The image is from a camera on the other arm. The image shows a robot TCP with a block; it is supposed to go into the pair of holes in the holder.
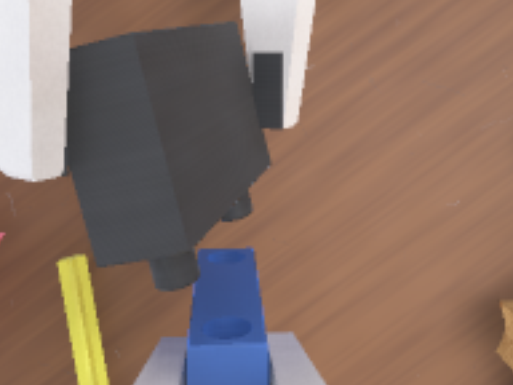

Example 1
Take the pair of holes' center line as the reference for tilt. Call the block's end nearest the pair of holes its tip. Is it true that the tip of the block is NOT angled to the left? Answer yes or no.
yes

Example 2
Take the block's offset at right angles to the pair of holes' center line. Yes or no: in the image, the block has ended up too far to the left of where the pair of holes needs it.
Yes
